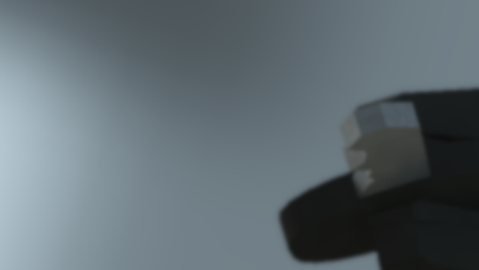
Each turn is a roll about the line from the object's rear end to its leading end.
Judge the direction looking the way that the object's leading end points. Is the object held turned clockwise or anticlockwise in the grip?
Clockwise
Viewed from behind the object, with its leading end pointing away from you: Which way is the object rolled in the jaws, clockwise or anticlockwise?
Clockwise
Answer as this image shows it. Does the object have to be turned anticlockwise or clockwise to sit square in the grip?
Clockwise
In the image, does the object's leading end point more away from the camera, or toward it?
Toward
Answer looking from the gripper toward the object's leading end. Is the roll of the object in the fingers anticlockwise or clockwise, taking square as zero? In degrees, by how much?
Clockwise, 9 deg
